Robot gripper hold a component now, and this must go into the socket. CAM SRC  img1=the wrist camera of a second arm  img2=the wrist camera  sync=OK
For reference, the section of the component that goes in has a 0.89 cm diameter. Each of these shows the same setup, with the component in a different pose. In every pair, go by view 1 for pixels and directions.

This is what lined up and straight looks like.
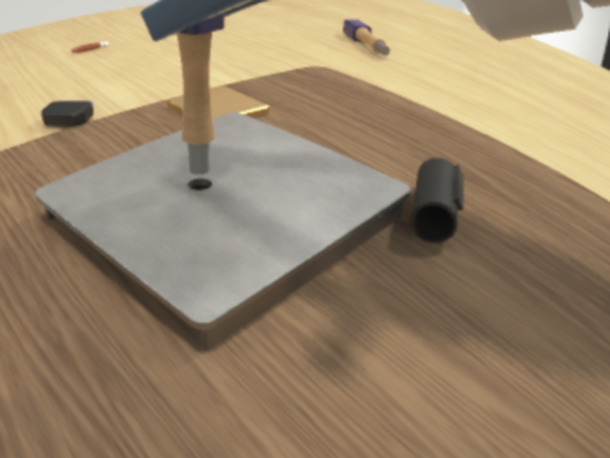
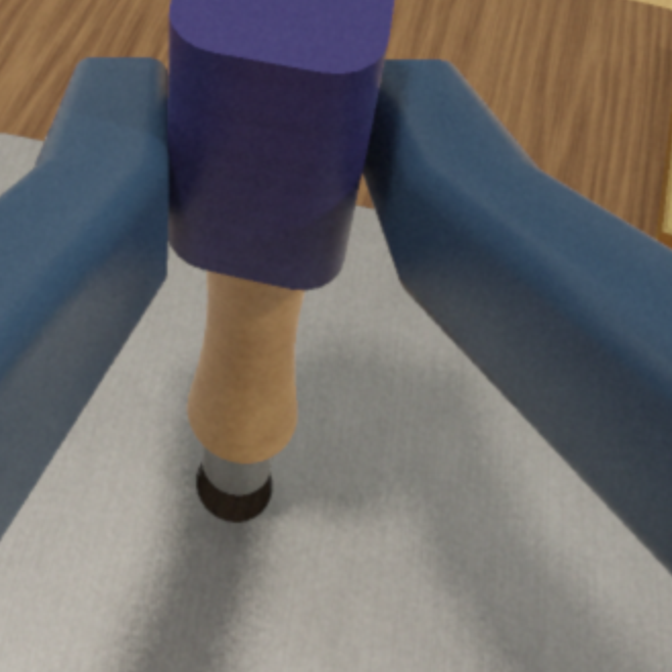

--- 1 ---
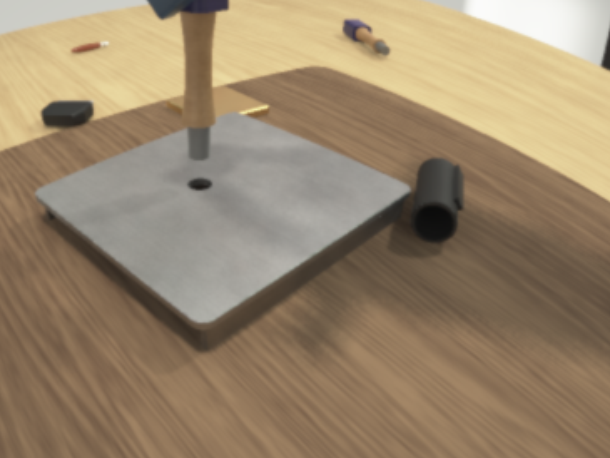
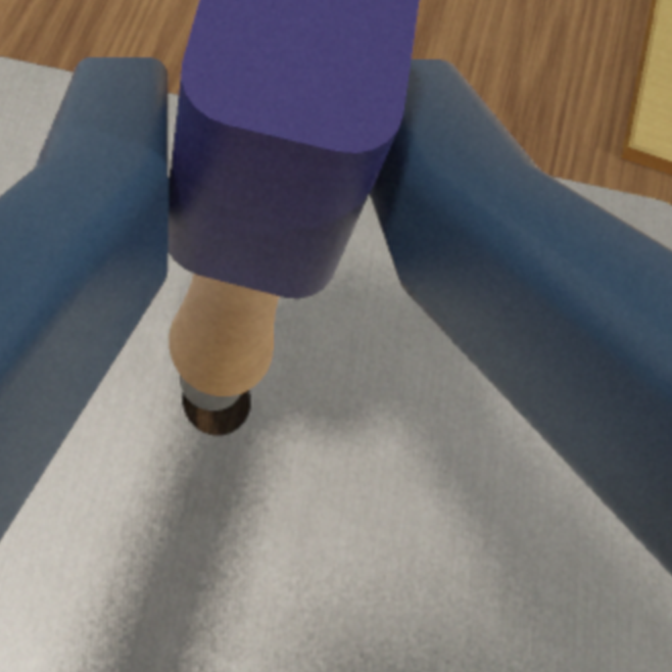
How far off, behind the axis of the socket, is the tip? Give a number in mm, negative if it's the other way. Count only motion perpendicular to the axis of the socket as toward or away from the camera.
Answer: -2
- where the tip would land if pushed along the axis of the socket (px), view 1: (200, 186)

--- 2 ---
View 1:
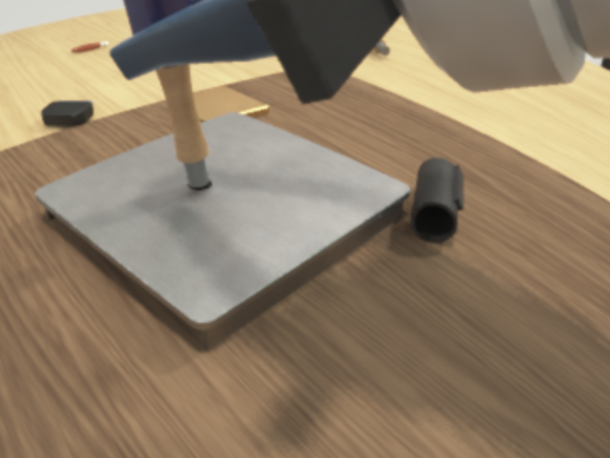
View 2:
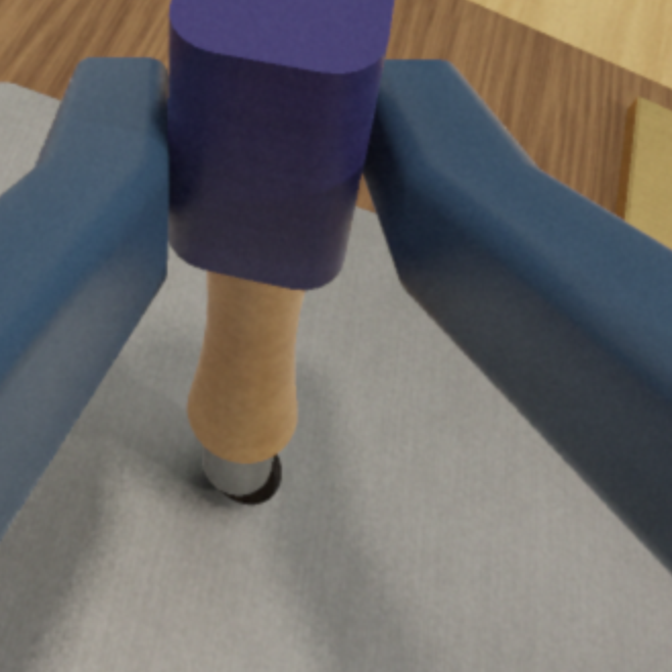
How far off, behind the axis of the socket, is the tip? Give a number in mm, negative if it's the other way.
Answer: -2
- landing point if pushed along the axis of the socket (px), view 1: (198, 186)
